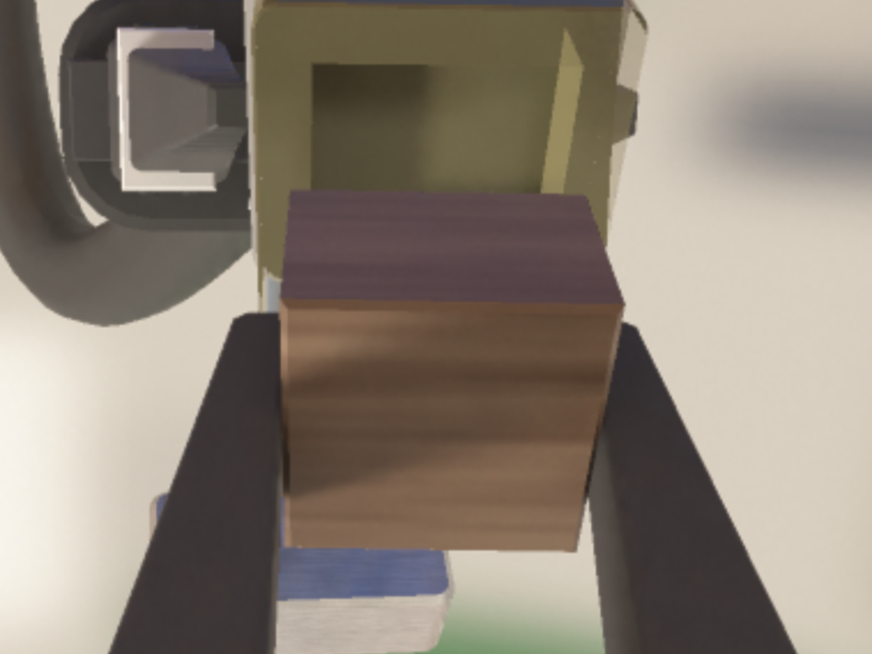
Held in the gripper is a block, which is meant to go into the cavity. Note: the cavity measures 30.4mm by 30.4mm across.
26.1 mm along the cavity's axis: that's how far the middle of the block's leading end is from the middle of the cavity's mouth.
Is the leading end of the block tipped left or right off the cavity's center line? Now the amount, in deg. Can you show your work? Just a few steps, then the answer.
Leading end at [428, 313]
20 mm back along its center line: [440, 436]
If it were straight, that would be at [445, 442]
The difference has a component of 3.4 px left
At about 11.37 px/mm, that's 3.4 / 11.37 = 0.3 mm
Its rear end leans asin(0.3 / 20) = 1° that way, so its leading end points right
So: 1° right
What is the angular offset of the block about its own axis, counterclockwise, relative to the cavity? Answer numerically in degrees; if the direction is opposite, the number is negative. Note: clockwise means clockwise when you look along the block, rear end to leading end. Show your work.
Across its leading end, its midline runs from [297, 310] to [558, 315]
Matched to the cavity, that would run from [297, 310] to [558, 315]
So it's rolled about 0°
So: 0
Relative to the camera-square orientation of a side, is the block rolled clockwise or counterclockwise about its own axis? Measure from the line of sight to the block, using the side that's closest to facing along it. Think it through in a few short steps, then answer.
Across its leading end, its midline runs from [297, 310] to [558, 315]
Square to the camera, that would run from [299, 326] to [559, 299]
So it's rolled about 8° clockwise
So: Clockwise
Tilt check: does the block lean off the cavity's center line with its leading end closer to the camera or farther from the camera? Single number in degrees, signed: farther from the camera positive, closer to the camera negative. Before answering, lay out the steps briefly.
If it were straight, the block would be seen about 35° from end-on
It's seen about 33° from end-on
Its rear end leans 35 - 33 = 2° closer to the camera, so its leading end points farther from the camera
So: 2
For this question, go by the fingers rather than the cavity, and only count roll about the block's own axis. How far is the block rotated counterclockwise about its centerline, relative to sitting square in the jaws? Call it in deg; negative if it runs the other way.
0
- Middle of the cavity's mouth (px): [437, 187]
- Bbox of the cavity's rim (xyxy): [310, 63, 583, 293]
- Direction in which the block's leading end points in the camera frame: [0.01, -0.60, 0.80]
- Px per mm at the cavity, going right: 8.4
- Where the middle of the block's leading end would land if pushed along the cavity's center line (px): [412, 188]
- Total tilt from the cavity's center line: 2°
